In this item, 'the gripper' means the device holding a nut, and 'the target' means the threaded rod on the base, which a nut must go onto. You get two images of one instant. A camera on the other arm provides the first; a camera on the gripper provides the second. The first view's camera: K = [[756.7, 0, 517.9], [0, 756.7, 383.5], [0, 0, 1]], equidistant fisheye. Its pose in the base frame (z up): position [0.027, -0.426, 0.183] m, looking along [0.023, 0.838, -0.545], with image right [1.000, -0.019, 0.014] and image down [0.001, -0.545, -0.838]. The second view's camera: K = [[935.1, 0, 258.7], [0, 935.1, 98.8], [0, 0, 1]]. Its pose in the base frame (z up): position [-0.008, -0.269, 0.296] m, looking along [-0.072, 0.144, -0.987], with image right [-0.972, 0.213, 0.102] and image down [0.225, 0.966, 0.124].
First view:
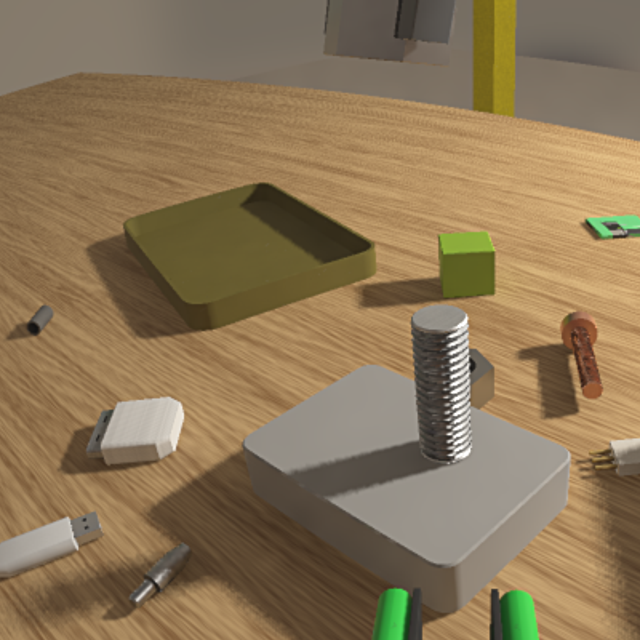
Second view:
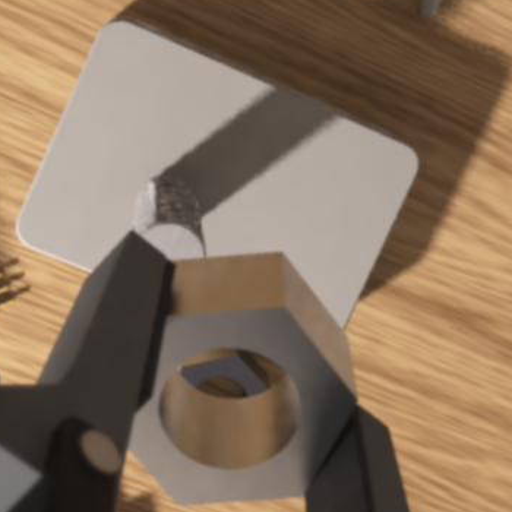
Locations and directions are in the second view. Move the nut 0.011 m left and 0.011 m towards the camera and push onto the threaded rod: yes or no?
No. That move goes the wrong way. Tilt the nut's tail end 7° right and 10° towards the camera, pivoting on its leading end. Move the nut 0.011 m left and 0.011 m away from the camera. Then push it straight on.
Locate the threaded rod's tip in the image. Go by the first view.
[439, 316]
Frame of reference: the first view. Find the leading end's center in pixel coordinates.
[384, 59]
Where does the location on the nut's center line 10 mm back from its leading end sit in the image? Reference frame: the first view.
[389, 25]
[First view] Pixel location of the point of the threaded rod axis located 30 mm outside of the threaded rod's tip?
[435, 234]
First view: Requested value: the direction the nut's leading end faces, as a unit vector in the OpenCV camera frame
[-0.15, 0.91, 0.40]
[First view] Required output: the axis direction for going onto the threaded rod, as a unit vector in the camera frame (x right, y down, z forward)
[-0.01, 0.84, 0.54]
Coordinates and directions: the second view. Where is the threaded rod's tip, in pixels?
[168, 258]
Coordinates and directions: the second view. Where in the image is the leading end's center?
[232, 344]
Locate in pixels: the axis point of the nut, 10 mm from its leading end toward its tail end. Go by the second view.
[231, 381]
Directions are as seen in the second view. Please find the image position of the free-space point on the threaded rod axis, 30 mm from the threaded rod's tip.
[169, 298]
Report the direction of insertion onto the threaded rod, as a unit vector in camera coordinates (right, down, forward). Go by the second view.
[-0.10, -0.12, 0.99]
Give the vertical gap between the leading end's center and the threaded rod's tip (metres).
0.088
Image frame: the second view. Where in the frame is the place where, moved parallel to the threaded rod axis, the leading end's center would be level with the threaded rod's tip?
[207, 211]
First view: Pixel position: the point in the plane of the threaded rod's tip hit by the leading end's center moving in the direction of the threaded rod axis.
[399, 330]
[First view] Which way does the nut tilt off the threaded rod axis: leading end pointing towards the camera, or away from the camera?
Towards
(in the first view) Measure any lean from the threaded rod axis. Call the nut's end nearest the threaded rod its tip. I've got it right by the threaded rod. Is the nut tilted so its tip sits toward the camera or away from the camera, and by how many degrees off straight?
Tip toward the camera, 8°
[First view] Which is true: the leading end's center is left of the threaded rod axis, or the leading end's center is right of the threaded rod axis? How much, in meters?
0.013 m left
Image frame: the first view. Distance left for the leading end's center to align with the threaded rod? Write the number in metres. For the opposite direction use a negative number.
-0.013
